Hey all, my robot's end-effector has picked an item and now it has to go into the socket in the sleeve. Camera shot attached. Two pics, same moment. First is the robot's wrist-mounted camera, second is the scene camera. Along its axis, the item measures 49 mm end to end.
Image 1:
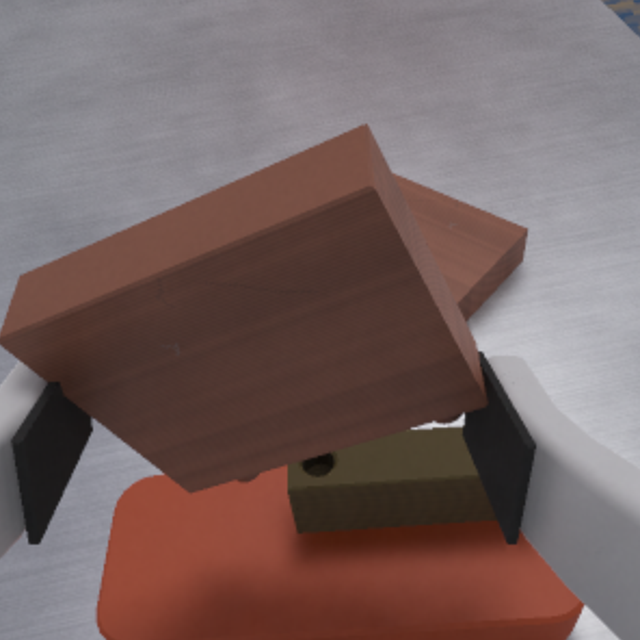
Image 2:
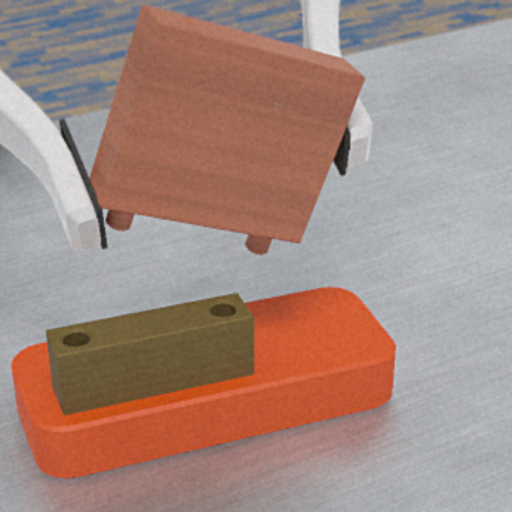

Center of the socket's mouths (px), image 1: x=413, y=453
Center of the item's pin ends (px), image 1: x=344, y=441
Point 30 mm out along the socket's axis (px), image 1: x=414, y=348
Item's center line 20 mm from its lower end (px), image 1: x=287, y=373
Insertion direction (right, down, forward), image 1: [0.07, 0.64, 0.76]
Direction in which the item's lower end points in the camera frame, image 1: [0.43, 0.56, 0.71]
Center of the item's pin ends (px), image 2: x=188, y=238
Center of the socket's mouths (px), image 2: x=150, y=322
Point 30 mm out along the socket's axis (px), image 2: x=144, y=210
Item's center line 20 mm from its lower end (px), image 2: x=215, y=161
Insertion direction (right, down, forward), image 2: [-0.02, 0.80, 0.60]
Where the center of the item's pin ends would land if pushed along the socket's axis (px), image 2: x=190, y=297
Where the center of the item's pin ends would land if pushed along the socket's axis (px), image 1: x=350, y=491
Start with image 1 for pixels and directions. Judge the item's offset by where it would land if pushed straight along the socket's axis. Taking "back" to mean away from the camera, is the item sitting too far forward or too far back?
too far forward
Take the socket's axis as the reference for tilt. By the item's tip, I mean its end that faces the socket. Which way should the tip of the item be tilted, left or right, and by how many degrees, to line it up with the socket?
Left, 21 degrees
